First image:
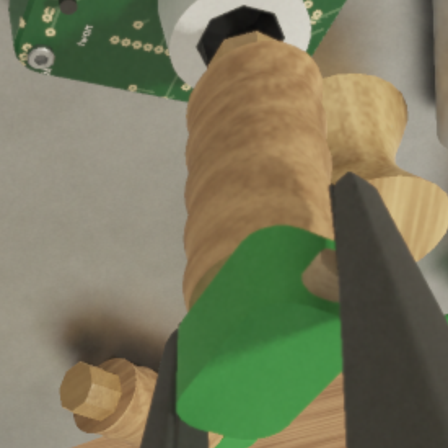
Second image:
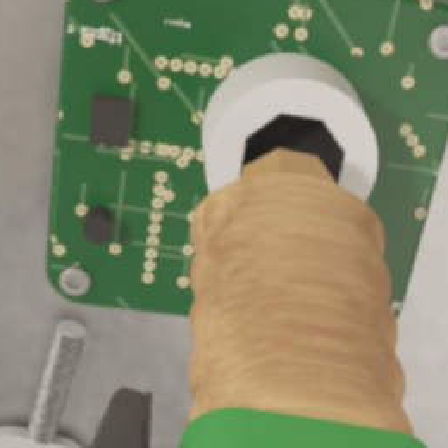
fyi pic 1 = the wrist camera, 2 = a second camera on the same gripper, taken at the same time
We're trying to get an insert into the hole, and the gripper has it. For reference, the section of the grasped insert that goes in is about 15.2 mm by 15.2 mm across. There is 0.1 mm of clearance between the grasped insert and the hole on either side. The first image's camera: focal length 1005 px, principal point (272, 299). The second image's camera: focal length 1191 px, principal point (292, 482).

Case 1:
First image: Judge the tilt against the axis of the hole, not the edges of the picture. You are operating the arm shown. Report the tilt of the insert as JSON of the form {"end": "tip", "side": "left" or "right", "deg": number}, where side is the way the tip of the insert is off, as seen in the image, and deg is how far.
{"end": "tip", "side": "right", "deg": 9}
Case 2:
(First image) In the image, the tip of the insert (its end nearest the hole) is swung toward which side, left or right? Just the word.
right
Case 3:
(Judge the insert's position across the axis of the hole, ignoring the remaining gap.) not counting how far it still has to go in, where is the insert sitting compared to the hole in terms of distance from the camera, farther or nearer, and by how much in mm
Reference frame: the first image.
nearer, 2.0 mm
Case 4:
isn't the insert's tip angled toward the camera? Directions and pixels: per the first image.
no
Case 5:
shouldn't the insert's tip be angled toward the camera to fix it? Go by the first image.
yes
